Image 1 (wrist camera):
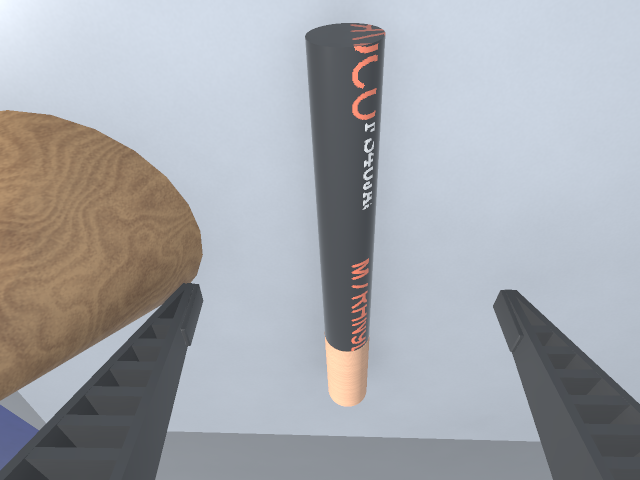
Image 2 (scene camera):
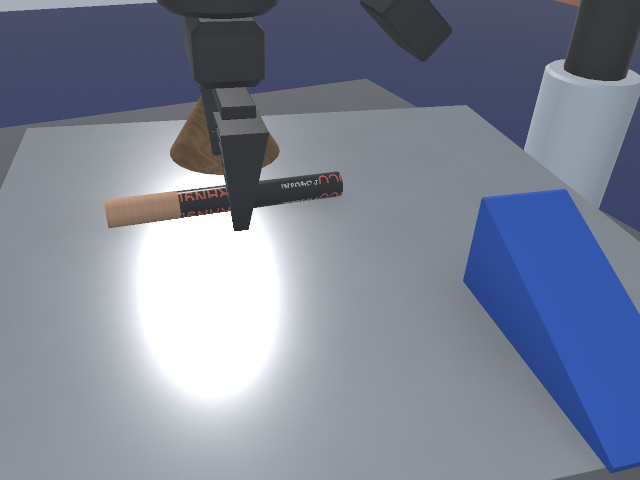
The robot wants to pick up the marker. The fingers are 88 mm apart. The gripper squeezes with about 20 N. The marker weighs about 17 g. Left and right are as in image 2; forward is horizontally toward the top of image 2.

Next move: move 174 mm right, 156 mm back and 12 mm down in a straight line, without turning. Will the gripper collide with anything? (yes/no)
yes
